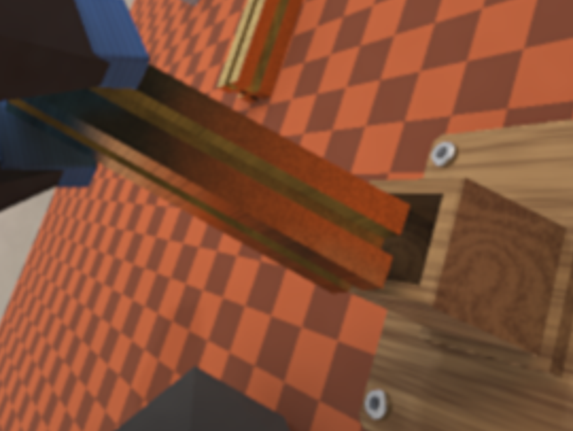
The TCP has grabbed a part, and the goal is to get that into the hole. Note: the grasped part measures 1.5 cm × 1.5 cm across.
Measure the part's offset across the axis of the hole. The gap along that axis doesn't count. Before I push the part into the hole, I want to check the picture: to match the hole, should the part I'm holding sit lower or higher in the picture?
higher
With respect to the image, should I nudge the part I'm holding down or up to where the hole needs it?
up
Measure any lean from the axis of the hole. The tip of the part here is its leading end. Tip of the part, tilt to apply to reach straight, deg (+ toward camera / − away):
-13°
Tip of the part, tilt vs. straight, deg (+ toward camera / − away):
13°
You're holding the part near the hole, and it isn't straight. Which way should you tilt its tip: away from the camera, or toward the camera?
away
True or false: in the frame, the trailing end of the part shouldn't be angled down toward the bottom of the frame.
False
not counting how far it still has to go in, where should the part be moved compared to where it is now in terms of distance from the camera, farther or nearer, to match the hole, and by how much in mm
nearer, 0.8 mm
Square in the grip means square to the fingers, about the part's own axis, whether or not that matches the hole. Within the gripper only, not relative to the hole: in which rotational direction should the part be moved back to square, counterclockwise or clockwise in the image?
Counterclockwise
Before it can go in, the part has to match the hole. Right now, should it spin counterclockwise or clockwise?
clockwise
